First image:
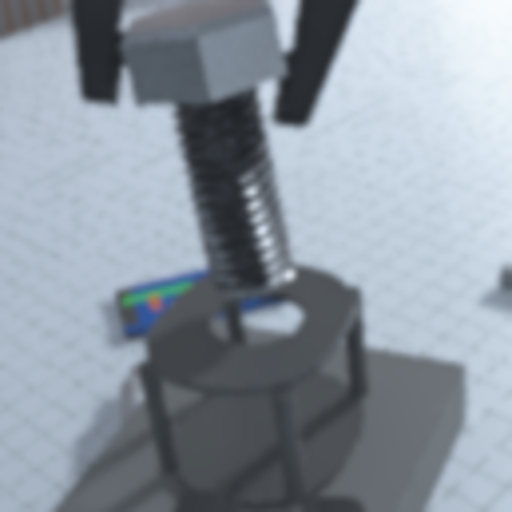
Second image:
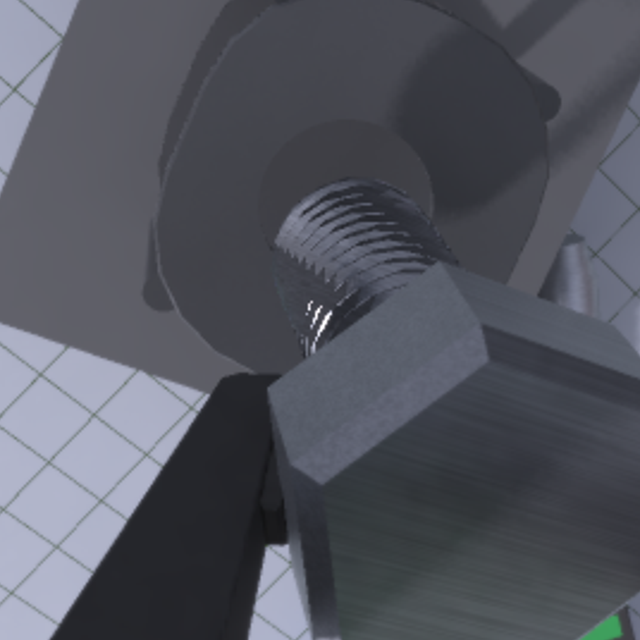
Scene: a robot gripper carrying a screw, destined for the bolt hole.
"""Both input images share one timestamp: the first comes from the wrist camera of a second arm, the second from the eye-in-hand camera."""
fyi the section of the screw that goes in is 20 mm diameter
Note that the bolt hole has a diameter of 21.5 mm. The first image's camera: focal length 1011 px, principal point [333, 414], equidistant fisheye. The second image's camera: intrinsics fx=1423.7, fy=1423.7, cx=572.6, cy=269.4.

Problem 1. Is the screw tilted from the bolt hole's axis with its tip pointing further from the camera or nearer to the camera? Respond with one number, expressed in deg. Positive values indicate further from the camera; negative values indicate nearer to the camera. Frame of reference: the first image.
-6
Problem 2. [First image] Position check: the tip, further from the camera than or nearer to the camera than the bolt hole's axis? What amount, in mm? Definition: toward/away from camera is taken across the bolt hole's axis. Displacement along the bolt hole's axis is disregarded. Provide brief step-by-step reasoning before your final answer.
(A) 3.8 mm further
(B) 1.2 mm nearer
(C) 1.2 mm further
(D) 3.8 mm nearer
The first image: tip at [253, 279], bolt hole at [256, 317]
The second image: tip at [353, 253], bolt hole at [346, 205]
Let g be the gap along the axis, d the offset away from the first image's camera, and s the offset to the right in the first image
s ≈ 0.5 mm
In the first image it looks 8.7 mm out along the axis: 0.83 g + 0.55 d = 8.7
In the second image it looks 5.5 mm out along the axis: 0.26 g + 0.93 d - 0.27 s = 5.5
Solving: g = 7.9 mm, d = 3.8 mm
Final answer: A
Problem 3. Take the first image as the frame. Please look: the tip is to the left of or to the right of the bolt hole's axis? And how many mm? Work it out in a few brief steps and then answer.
Tip at [253, 279], bolt hole at [256, 317]
Gap along the axis ≈ 7.9 mm
Pushed straight in, it lands at [257, 307]
Its miss has a component of 2.0 px to the right
Scale that way ≈ 4.32 px/mm
Offset = 2.0 / 4.32 = 0.5 mm
Final answer: right, 0.5 mm
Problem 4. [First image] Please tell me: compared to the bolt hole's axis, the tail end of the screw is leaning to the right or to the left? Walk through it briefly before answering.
Tip at [253, 279]
50 mm back along its center line: [208, 70]
If it were straight, that would be at [225, 74]
The difference has a component of 16.5 px to the left
At about 4.85 px/mm, that's 16.5 / 4.85 = 3.4 mm
Its tail end leans asin(3.4 / 50) = 4° that way, so its tip points to the right
Final answer: left
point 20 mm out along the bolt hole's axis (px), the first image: [246, 242]
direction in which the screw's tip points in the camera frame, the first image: [0.16, 0.82, 0.56]
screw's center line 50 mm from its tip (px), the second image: [459, 456]
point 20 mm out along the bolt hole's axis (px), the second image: [365, 248]
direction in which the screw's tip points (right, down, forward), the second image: [-0.32, -0.37, 0.87]
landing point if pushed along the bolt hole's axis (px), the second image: [346, 236]
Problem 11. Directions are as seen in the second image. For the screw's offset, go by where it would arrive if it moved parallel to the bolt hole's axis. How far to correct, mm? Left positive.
-1.5 mm
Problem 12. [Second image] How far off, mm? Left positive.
1.5 mm
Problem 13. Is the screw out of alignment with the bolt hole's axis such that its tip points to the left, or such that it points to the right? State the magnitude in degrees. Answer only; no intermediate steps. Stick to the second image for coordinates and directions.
left, 2°
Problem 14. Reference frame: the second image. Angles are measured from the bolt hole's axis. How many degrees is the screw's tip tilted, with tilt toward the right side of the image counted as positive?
-2°
